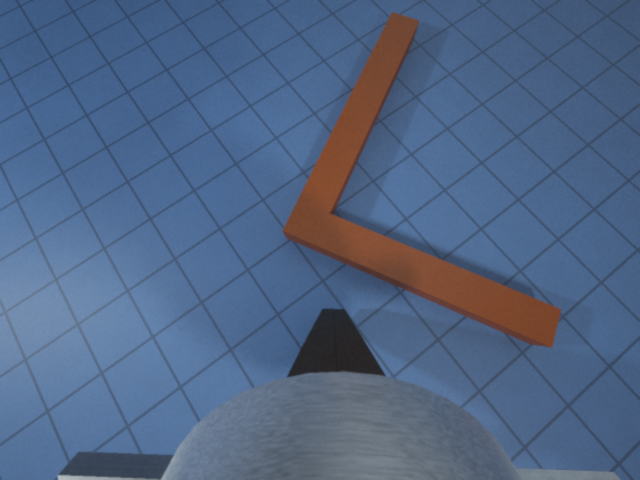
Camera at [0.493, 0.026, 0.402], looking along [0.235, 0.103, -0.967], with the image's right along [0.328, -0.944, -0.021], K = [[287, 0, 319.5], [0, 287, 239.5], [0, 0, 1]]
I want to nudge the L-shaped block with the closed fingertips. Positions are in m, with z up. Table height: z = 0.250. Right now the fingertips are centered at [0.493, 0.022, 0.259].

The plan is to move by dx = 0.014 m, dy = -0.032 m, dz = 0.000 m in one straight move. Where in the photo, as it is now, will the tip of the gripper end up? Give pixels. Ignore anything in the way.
[405, 312]

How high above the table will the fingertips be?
0.009 m

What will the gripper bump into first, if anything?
Nothing
